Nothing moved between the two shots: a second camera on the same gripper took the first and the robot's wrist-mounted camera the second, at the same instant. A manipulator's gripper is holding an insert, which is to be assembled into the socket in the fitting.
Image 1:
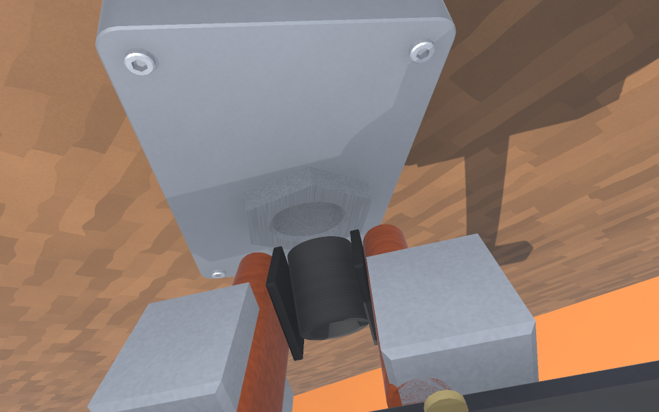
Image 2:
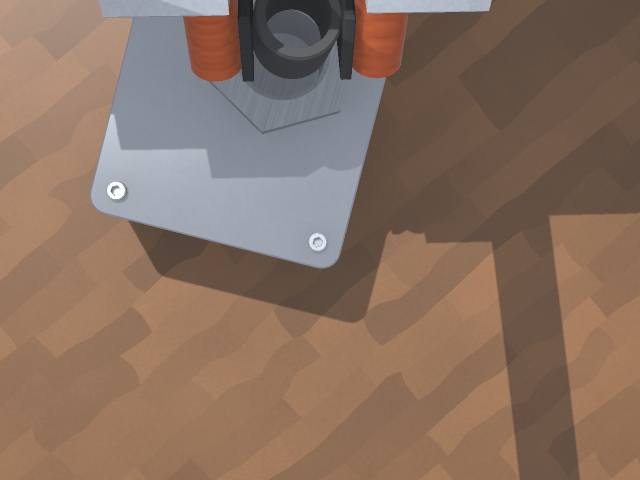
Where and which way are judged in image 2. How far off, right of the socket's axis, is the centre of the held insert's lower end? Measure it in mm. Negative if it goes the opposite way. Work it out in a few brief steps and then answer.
Leading end at (291, 39), socket at (282, 51)
Gap along the axis ≈ 8.6 mm
Pushed straight in, it lands at (290, 48)
Its miss has a component of 8.0 px right
Scale that way ≈ 4.85 px/mm
Offset = 8.0 / 4.85 = 1.6 mm
Final answer: 1.6

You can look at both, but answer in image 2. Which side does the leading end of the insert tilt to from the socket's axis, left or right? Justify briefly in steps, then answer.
Leading end at (291, 39)
10 mm back along its center line: (295, 26)
If it were straight, that would be at (293, 27)
The difference has a component of 2.2 px right
At about 5.49 px/mm, that's 2.2 / 5.49 = 0.4 mm
Its back end leans asin(0.4 / 10) = 2° that way, so its leading end points left
Final answer: Left

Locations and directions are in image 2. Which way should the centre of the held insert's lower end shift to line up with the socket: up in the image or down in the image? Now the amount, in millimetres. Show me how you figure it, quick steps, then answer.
Leading end at (291, 39), socket at (282, 51)
Gap along the axis ≈ 8.6 mm
Pushed straight in, it lands at (290, 48)
Its miss has a component of 3.5 px up in the image
Scale that way ≈ 4.9 px/mm
Offset = 3.5 / 4.9 = 0.7 mm
Final answer: 0.7 mm down
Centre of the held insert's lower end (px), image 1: (319, 252)
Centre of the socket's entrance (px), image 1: (308, 223)
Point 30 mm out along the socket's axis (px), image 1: (327, 346)
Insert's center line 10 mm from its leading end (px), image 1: (328, 292)
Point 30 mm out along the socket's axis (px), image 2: (285, 15)
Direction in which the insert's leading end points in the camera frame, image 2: [-0.10, -0.03, 0.99]
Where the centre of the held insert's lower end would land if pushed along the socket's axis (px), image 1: (314, 220)

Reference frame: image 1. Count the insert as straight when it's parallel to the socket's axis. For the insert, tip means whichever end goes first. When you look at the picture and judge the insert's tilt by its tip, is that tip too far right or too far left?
The tip is too far left.

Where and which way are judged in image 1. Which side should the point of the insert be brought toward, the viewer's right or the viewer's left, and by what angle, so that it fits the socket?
The viewer's right, 2°
